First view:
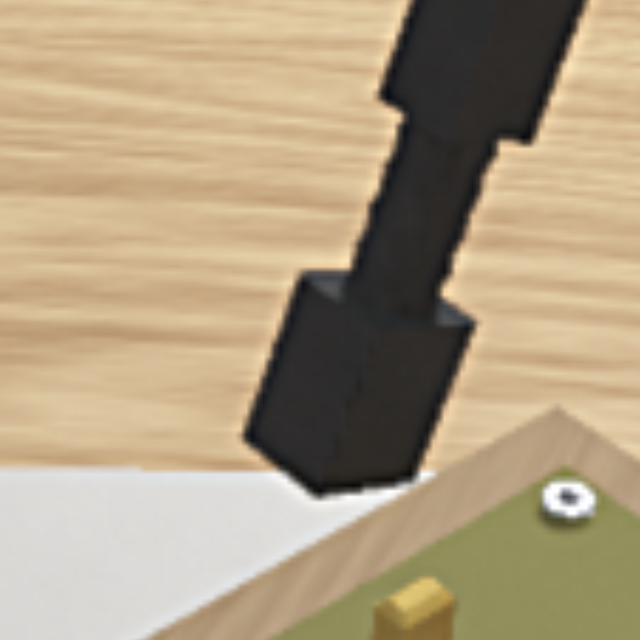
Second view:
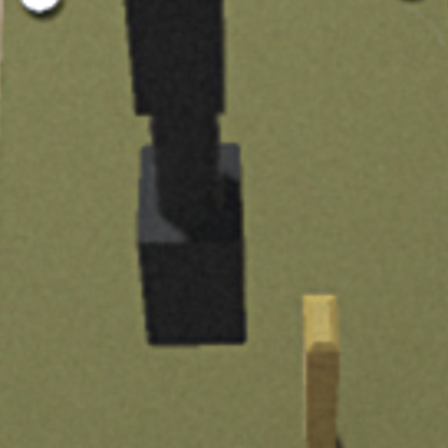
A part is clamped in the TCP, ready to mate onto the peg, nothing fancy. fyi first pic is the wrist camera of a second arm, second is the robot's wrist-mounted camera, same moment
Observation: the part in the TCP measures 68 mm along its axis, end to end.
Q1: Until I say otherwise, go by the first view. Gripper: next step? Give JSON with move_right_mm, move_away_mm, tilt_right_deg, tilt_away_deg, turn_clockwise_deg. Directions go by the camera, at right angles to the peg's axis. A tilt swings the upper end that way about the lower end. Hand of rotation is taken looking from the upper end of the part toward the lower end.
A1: {"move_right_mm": 7.2, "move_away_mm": -8.8, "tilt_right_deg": -15, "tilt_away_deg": -15, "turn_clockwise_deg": -1}
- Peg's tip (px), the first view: (416, 594)
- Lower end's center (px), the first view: (327, 463)
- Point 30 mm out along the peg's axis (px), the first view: (447, 253)
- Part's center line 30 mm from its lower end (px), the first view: (464, 94)
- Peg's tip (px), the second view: (321, 321)
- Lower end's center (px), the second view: (197, 296)
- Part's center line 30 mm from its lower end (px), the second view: (180, 54)
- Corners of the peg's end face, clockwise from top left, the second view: (311, 301), (328, 300), (331, 341), (314, 341)
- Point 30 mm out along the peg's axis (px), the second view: (323, 205)
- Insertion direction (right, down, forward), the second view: [0.08, 0.56, 0.82]
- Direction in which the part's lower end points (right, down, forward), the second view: [0.06, 0.82, 0.57]
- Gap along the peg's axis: 0.004 m
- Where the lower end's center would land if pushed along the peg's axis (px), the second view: (199, 311)
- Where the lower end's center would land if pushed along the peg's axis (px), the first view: (324, 508)
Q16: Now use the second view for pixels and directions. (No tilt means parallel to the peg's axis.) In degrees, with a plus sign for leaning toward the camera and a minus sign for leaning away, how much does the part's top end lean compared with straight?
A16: -21°
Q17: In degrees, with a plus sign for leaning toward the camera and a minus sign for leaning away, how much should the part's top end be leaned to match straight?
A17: +21°
